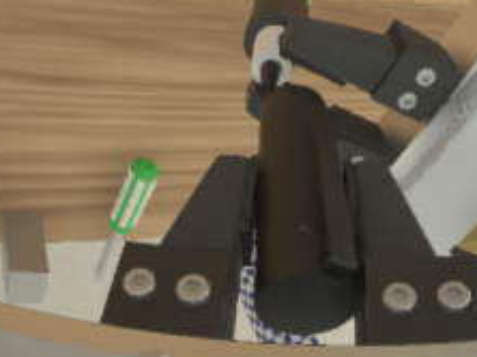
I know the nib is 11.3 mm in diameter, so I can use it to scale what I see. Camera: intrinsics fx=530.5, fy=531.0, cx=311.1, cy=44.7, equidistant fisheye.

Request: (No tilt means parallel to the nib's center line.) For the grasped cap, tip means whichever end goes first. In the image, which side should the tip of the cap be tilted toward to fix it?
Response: Right

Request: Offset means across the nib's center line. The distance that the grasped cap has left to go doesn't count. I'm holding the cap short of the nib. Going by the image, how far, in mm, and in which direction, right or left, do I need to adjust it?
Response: 6.8 mm, left

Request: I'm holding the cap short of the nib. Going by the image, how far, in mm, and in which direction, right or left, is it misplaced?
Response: 6.8 mm, right

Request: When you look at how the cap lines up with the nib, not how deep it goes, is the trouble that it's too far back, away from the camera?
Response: Yes

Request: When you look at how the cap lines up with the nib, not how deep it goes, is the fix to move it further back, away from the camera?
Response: No
